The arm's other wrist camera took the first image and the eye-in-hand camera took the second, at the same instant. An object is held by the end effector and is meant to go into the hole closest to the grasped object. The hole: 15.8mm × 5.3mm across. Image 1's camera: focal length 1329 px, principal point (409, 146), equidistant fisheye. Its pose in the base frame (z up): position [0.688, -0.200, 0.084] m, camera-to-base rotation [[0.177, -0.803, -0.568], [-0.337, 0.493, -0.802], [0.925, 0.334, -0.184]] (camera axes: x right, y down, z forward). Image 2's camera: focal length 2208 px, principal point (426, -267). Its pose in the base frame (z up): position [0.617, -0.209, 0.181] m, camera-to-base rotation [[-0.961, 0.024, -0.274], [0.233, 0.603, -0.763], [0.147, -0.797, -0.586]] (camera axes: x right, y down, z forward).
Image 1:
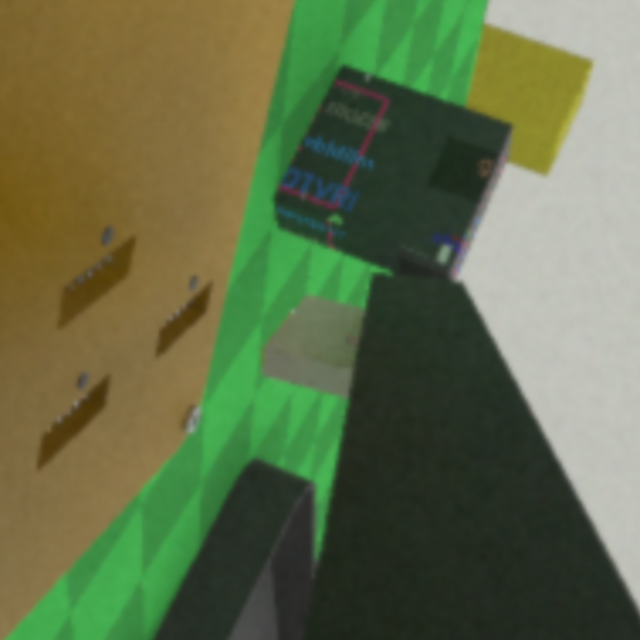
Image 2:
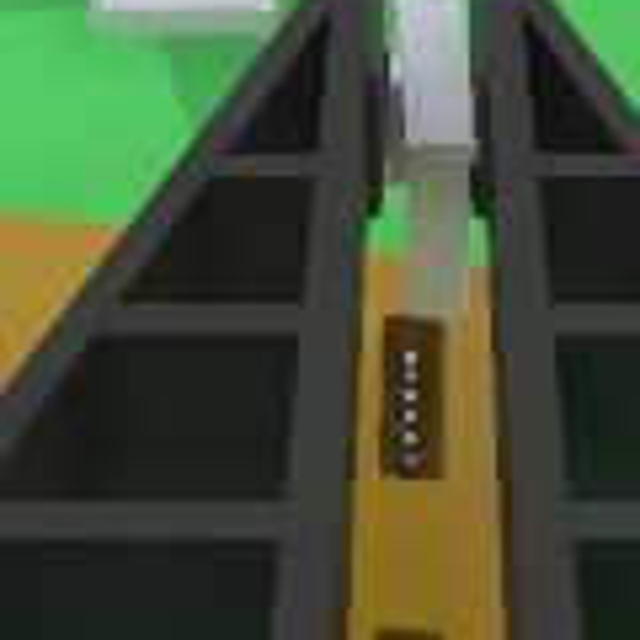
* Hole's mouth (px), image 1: (184, 319)
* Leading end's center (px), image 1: (283, 333)
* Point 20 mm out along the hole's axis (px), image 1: (327, 377)
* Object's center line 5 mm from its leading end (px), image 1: (319, 342)
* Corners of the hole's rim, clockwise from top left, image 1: (160, 326), (213, 278), (206, 312), (153, 362)
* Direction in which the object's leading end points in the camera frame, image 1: [-0.95, -0.20, 0.24]
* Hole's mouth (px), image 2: (413, 395)
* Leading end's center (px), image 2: (433, 243)
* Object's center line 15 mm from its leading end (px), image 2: (433, 111)
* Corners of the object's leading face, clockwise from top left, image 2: (400, 174), (454, 171), (469, 318), (410, 321)
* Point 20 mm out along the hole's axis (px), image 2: (451, 229)
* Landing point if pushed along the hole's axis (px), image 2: (412, 336)
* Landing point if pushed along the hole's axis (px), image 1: (203, 300)
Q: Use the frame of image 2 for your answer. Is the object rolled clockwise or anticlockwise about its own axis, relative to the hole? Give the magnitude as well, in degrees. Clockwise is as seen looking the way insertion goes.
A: 4° anticlockwise
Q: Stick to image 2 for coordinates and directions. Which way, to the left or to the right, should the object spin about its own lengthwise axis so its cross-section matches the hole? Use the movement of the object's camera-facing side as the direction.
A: Left
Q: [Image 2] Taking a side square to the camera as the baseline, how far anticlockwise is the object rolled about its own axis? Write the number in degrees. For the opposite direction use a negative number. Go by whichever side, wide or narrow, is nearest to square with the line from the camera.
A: +4
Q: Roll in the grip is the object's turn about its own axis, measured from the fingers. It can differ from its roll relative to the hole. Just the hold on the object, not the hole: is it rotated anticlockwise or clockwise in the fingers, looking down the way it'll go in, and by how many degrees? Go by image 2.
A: Anticlockwise, 4°
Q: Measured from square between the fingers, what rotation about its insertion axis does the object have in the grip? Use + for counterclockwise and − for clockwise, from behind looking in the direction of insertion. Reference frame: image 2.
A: 4°
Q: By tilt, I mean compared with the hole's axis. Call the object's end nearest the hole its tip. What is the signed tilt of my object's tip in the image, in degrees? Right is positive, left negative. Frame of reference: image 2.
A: 8°
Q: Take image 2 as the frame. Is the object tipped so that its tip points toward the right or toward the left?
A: Its tip points toward the right.
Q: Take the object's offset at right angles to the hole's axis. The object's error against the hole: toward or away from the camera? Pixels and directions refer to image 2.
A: Away
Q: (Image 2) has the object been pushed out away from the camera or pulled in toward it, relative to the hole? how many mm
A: pushed out away from the camera, 5.7 mm
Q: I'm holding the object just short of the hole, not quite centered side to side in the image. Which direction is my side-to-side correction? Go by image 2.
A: Rightward.
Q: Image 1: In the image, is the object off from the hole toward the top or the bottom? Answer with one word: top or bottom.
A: top
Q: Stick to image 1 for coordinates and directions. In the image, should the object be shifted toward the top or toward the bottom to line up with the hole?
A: Toward the bottom
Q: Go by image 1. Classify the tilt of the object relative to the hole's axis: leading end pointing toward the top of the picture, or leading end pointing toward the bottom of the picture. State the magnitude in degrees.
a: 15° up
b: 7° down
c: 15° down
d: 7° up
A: b
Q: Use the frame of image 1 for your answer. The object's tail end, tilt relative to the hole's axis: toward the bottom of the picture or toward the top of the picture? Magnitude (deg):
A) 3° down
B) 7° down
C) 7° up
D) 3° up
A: C
